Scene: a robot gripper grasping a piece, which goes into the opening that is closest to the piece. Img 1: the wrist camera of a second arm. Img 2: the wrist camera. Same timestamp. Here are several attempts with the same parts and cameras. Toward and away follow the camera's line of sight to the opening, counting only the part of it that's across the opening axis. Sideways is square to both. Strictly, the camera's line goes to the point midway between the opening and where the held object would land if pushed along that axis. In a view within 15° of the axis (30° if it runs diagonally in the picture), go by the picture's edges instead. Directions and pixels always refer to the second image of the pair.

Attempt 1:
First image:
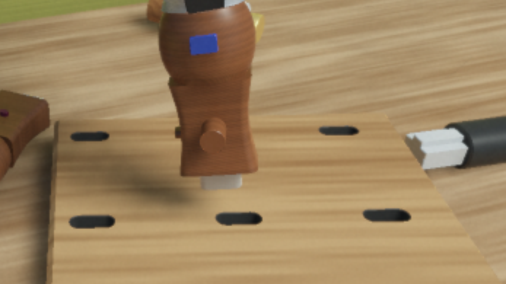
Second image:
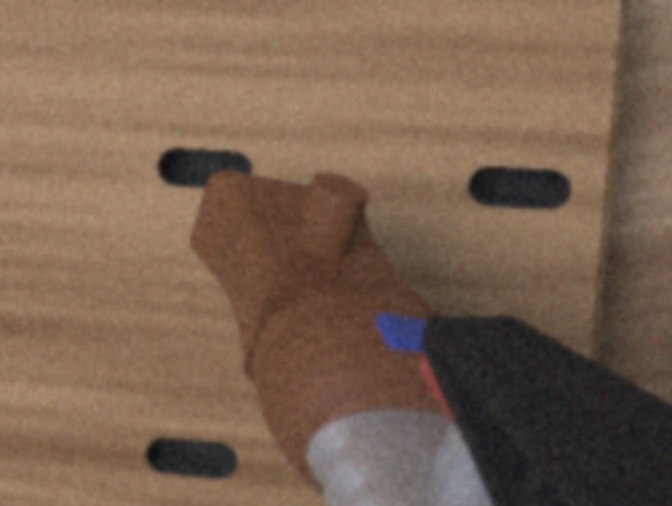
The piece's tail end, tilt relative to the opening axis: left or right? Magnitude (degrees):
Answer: right, 6 degrees
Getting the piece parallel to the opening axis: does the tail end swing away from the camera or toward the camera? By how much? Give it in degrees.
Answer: toward, 12 degrees
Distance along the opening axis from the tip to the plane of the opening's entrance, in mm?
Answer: 12.0 mm

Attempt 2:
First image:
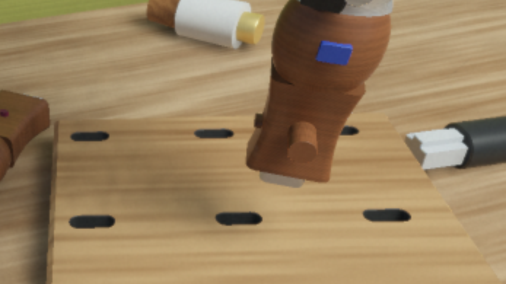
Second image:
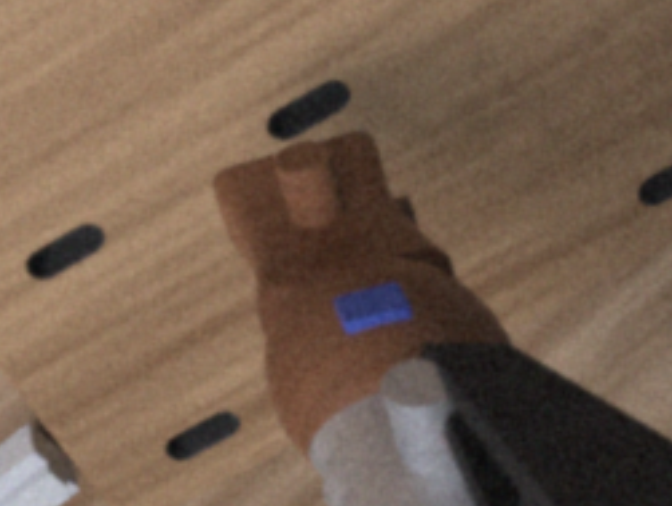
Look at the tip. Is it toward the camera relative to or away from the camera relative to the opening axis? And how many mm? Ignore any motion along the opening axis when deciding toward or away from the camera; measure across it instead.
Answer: toward, 8.5 mm
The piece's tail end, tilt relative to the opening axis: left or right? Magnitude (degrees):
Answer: left, 4 degrees
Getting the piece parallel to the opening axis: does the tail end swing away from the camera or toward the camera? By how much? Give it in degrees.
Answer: away, 5 degrees
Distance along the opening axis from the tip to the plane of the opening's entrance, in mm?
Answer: 19.8 mm
